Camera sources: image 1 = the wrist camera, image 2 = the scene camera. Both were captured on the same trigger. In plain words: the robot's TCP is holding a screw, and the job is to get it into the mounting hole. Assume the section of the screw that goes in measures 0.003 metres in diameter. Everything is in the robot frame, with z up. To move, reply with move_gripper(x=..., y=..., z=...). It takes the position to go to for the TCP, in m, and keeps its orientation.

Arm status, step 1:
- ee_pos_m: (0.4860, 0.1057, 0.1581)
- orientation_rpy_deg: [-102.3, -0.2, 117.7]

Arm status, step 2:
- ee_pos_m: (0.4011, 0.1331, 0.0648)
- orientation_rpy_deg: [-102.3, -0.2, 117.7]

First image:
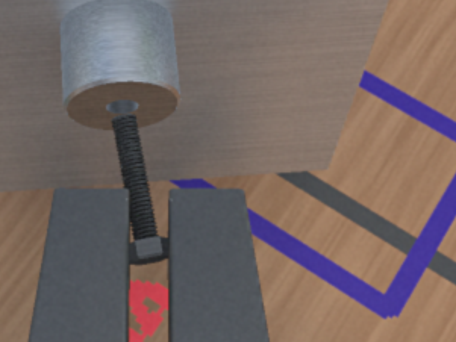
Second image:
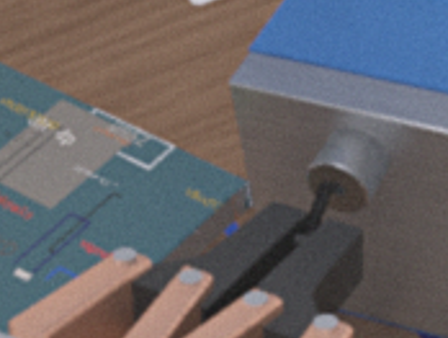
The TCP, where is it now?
(0.4011, 0.1331, 0.0648)

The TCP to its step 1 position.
move_gripper(x=0.4860, y=0.1057, z=0.1581)
